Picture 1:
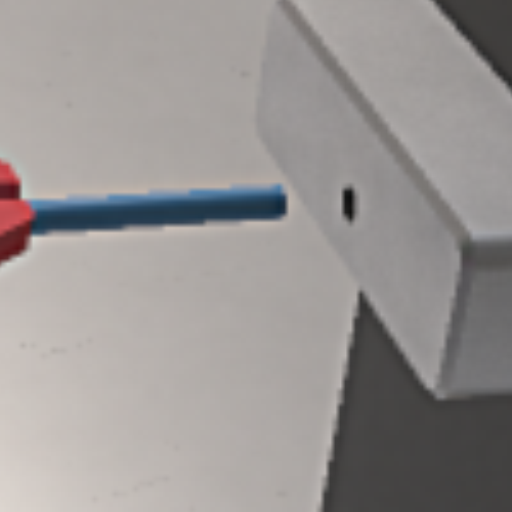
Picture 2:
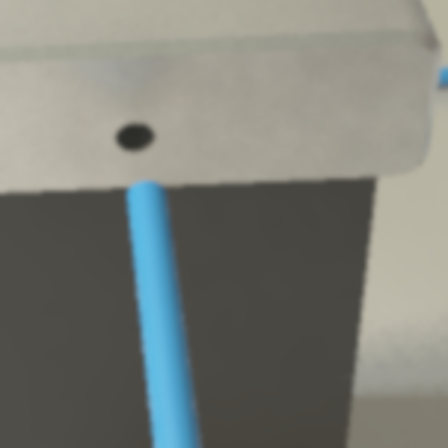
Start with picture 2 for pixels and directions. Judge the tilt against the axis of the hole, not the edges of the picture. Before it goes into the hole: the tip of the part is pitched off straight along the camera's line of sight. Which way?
Toward the lens

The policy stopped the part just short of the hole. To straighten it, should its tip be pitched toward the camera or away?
Its tip should be pitched away from the camera.

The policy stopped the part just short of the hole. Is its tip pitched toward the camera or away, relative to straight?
Its tip is pitched toward the camera.

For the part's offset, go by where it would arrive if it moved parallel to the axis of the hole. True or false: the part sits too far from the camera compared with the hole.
False
